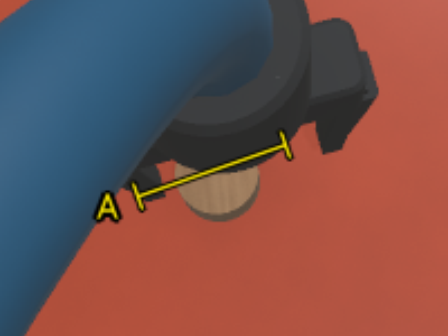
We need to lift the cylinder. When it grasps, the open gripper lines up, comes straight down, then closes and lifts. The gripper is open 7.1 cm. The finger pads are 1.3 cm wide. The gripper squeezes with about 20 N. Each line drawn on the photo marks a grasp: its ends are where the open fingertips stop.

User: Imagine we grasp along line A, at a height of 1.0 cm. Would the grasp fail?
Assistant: No
